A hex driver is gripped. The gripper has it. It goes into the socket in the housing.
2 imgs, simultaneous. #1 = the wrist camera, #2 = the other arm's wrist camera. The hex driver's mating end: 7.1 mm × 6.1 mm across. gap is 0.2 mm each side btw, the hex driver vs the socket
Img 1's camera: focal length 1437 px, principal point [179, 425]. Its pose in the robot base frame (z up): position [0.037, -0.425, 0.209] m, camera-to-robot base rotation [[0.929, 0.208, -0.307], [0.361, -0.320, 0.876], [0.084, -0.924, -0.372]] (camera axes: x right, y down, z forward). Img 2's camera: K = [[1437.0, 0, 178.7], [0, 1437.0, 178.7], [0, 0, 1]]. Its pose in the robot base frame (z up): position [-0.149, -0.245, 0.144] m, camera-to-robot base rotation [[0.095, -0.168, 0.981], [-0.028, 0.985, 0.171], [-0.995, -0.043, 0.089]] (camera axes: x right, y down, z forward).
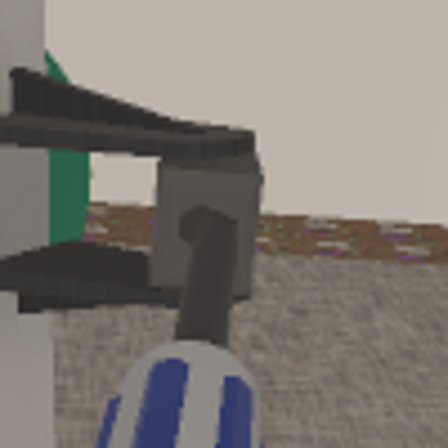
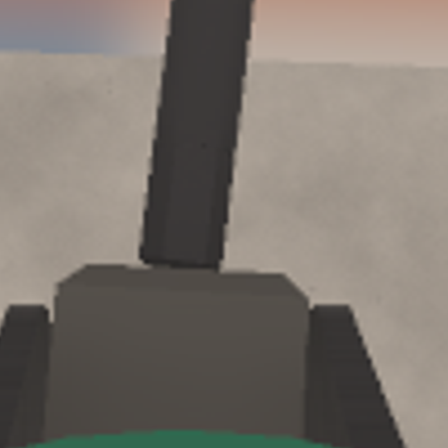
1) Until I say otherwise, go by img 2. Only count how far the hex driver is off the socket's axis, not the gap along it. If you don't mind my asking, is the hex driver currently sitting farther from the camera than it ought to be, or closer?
farther

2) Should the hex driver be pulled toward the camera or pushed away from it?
pulled

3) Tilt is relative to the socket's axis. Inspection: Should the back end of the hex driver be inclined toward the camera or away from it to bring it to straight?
The back end should be inclined 5° away from the camera.

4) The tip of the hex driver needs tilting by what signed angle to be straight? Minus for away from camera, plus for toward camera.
+5°

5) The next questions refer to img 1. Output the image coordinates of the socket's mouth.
[200, 227]

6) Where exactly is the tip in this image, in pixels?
[218, 231]

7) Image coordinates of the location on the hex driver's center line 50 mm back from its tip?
[197, 355]

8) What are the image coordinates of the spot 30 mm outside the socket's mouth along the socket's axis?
[206, 282]

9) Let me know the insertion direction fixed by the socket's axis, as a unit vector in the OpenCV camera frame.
[-0.01, -0.38, 0.93]

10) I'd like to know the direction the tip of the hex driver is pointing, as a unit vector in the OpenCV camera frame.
[0.08, -0.43, 0.90]

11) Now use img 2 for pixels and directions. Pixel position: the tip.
[179, 268]

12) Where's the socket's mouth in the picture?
[174, 277]

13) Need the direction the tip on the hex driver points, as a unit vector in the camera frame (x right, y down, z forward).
[-0.12, 0.98, -0.12]

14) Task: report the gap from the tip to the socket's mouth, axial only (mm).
1.2 mm

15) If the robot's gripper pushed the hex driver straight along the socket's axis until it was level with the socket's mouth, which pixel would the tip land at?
[178, 282]

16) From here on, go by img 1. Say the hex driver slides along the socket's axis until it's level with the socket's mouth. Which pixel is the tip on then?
[217, 229]
